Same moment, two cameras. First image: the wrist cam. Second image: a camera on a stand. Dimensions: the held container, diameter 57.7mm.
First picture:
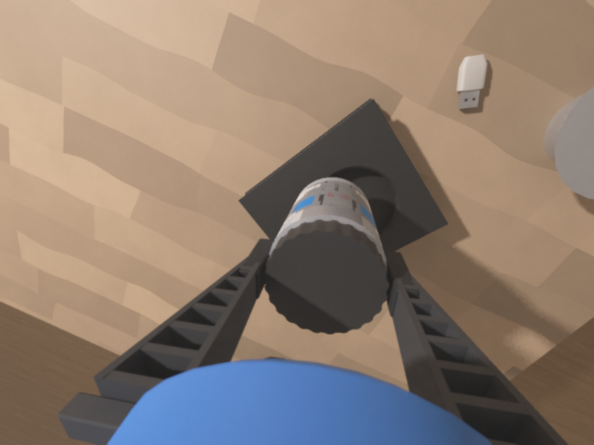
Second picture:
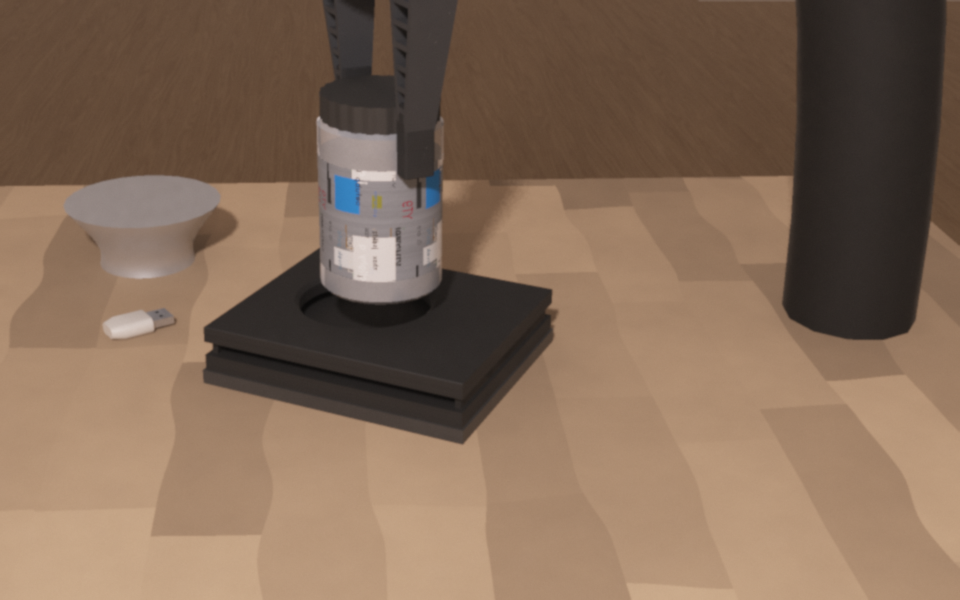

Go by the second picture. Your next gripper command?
Move the held container 7.7 mm left and 17.6 mm away from the camera. Then slide it straight in.
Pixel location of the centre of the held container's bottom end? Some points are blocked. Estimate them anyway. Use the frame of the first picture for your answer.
[331, 213]
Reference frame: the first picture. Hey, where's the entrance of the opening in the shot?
[355, 208]
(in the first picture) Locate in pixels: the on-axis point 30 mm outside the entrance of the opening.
[357, 222]
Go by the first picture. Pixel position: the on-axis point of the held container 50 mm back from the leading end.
[328, 242]
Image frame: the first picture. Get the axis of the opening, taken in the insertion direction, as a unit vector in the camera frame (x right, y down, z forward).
[0.15, -0.38, 0.91]
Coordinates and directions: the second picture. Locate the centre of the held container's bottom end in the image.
[381, 280]
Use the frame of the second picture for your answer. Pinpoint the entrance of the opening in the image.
[365, 298]
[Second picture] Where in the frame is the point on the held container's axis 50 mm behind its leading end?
[380, 182]
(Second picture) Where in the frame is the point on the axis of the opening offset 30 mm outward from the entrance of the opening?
[364, 242]
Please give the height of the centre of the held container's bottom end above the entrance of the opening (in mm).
17.0 mm
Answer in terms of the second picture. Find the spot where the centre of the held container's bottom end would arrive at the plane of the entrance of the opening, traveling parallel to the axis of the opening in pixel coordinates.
[381, 313]
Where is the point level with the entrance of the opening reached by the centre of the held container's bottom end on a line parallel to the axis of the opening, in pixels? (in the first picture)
[332, 206]
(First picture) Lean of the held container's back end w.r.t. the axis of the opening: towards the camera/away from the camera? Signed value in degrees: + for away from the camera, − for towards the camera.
0.0
